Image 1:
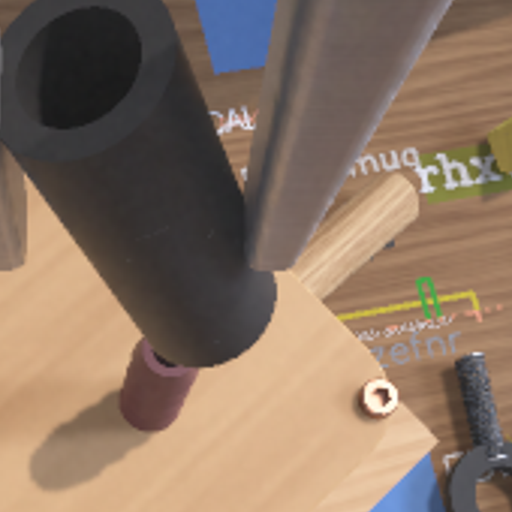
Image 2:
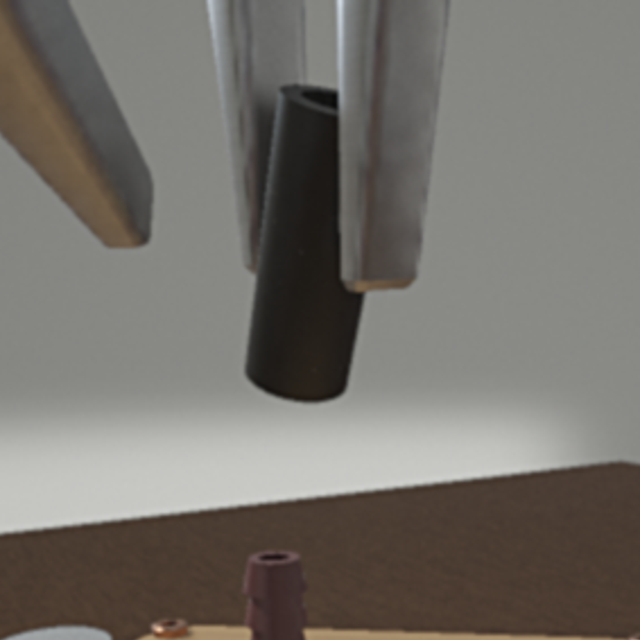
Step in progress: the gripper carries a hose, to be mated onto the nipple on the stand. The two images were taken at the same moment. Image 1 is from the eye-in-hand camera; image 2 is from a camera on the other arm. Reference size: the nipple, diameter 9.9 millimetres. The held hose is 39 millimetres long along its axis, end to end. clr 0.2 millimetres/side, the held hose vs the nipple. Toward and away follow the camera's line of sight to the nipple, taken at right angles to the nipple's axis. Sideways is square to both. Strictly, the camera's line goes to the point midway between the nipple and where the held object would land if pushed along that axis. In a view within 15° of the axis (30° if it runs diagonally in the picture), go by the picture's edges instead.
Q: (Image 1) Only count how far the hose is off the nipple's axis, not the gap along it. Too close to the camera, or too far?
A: Too close.
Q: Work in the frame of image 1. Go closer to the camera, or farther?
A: Farther.
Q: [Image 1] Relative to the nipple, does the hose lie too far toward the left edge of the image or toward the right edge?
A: It lies too far toward the right edge.
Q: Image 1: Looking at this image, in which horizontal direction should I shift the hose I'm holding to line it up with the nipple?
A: To the left.
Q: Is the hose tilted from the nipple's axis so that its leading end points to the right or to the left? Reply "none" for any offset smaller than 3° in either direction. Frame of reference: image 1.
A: Right
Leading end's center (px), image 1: (207, 302)
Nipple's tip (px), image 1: (170, 350)
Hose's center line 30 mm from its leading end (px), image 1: (118, 141)
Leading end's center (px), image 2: (296, 378)
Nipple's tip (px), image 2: (274, 557)
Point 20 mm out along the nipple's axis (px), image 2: (268, 427)
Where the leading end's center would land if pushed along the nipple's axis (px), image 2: (302, 551)
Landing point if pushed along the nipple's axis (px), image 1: (171, 386)
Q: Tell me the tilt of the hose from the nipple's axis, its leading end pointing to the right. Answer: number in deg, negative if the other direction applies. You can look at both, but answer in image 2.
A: -10
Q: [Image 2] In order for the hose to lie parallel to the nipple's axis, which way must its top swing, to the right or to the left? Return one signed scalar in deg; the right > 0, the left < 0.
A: -10
